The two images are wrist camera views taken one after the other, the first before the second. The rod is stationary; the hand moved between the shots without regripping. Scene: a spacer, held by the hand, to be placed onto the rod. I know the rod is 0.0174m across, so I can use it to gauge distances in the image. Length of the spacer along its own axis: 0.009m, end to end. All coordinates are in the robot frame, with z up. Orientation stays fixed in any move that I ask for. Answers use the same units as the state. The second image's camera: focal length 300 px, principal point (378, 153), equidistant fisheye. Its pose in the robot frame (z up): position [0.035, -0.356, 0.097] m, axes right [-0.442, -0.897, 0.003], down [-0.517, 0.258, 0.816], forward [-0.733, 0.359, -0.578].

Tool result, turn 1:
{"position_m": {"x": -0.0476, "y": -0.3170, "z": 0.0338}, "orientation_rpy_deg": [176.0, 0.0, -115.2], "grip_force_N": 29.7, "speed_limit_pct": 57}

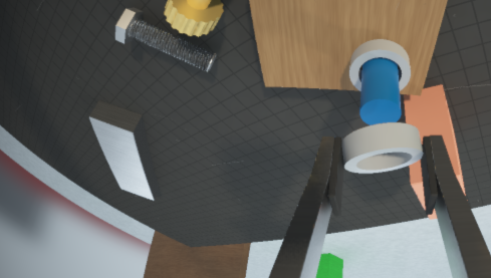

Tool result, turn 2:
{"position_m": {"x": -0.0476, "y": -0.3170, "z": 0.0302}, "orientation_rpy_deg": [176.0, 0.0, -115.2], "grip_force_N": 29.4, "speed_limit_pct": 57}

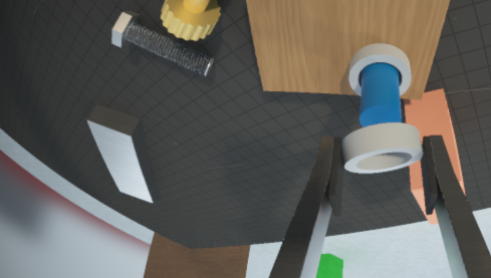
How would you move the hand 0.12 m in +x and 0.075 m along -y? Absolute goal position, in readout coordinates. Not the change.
{"x": 0.0724, "y": -0.3920, "z": 0.0302}
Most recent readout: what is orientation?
[176.0, 0.0, -115.2]
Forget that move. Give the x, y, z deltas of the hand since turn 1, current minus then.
{"x": 0.0000, "y": 0.0000, "z": -0.0036}
